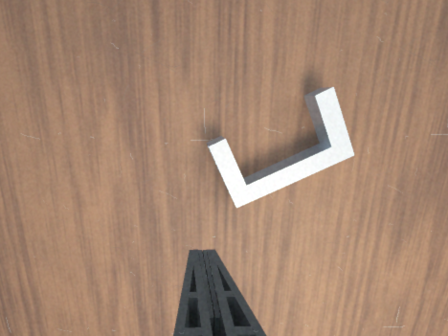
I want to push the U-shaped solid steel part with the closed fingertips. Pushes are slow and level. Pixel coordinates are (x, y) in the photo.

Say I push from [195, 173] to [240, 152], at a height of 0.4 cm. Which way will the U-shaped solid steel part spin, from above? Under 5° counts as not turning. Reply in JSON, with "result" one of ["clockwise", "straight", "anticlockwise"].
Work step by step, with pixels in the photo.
In the photo, it goes mostly right.
The center of mass is at [281, 157].
The push's line passes above the center of mass.
Pushing right, above the center of mass, turns it clockwise.
Answer: {"result": "clockwise"}
